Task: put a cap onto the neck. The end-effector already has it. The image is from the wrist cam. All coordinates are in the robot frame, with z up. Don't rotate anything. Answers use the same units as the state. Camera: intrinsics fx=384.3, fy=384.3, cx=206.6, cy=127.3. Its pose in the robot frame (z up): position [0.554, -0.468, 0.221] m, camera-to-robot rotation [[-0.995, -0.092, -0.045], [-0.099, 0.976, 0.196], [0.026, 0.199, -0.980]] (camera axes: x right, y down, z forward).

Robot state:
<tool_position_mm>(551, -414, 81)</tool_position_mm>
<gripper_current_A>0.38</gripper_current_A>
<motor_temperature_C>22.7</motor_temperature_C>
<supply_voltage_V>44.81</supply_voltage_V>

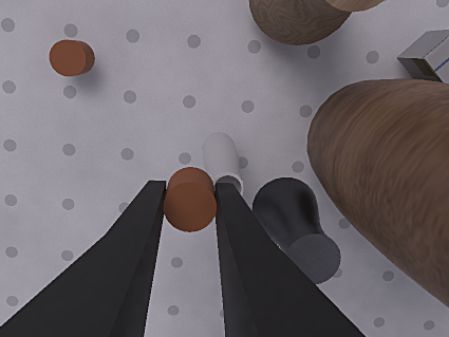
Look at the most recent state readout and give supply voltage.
44.81 V
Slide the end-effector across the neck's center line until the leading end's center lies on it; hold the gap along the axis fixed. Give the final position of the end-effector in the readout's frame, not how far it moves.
(535, -413, 81)
